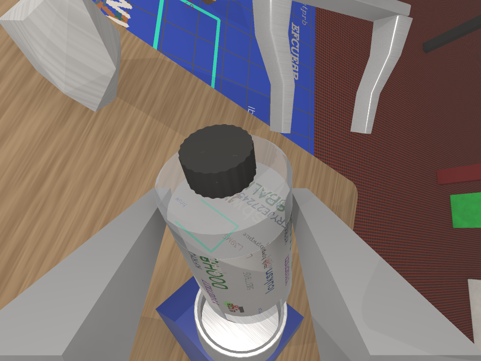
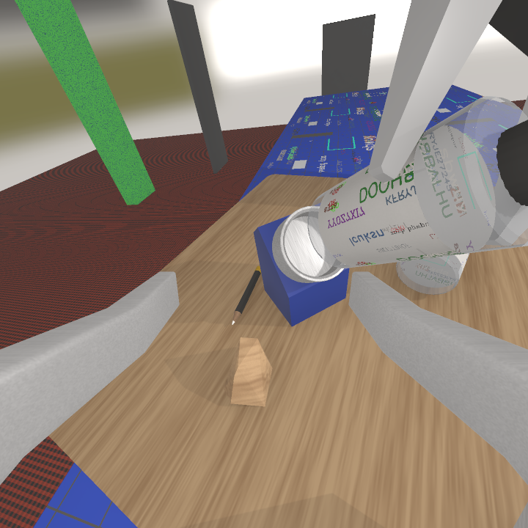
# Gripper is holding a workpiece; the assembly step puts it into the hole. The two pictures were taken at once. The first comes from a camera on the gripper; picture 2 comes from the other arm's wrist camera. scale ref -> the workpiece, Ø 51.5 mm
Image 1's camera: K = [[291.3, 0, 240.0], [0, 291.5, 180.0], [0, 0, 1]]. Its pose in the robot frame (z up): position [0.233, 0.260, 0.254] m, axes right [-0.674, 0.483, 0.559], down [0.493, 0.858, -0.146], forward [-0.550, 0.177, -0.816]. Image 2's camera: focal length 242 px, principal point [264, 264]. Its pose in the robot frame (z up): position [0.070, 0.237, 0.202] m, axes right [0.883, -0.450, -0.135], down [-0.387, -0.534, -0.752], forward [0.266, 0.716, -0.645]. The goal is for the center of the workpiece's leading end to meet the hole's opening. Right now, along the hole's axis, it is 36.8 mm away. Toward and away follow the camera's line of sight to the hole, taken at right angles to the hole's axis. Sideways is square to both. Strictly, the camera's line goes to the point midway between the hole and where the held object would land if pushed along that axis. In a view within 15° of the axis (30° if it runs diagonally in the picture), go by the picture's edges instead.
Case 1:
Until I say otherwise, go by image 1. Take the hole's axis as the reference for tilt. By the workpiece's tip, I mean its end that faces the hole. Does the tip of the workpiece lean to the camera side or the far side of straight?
It leans to the far side, by 4°.

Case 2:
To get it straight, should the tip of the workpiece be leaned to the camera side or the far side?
Lean it 4° to the camera side.

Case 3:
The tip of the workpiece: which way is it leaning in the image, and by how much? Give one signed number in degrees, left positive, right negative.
-8°

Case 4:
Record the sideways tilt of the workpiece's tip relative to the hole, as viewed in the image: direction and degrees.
Right, 8°

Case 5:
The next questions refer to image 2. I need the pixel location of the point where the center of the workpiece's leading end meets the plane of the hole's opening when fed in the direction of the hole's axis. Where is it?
[314, 241]

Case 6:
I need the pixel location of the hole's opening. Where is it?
[317, 243]

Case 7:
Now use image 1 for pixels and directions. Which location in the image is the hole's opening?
[240, 305]

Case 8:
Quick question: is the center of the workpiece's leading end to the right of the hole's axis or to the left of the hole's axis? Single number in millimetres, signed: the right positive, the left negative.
3

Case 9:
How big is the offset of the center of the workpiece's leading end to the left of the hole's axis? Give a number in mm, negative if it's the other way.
-3

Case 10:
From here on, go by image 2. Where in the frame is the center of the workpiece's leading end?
[339, 229]

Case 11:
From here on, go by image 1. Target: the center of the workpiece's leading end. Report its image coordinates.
[246, 278]

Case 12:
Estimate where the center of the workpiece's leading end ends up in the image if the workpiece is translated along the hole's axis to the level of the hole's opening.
[244, 305]

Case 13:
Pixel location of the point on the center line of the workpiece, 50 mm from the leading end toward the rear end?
[235, 229]

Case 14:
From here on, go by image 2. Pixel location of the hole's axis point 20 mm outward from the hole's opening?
[329, 237]

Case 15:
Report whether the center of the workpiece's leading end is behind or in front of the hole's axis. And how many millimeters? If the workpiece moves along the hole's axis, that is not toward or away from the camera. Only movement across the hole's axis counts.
in front, 2 mm
